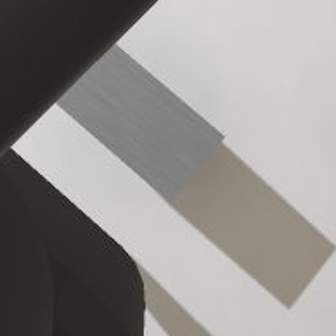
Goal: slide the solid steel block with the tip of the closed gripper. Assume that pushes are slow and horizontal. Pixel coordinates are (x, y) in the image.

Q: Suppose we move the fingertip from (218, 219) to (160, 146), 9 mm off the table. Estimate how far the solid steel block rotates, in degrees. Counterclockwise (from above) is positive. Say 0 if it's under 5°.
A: 0
